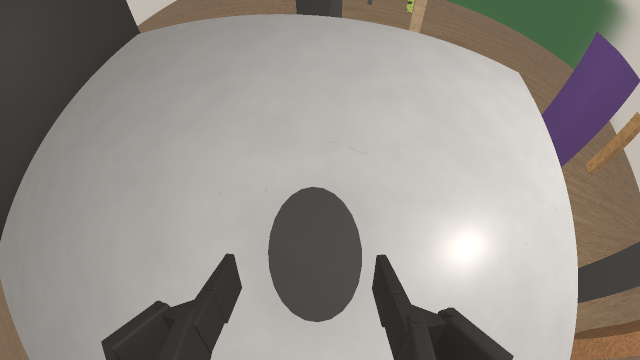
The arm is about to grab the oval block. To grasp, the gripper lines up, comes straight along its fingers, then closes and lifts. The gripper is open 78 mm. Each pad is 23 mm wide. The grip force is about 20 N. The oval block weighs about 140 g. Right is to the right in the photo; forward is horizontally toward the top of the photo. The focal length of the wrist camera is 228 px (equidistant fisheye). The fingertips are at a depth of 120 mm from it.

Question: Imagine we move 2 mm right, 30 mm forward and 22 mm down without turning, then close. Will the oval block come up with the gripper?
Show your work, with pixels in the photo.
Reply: Open fingertips: [255, 234] and [367, 233]
Their height above the table: 35 mm
Way in: clear.
The fingers overlap it by 6 mm from their tips.
Width at the pads: 64 mm
Once gripped, the pads press on it head-on.
Weight: about 140 g
Center of mass: [315, 254]
The pads can hold that.
Answer: Yes.
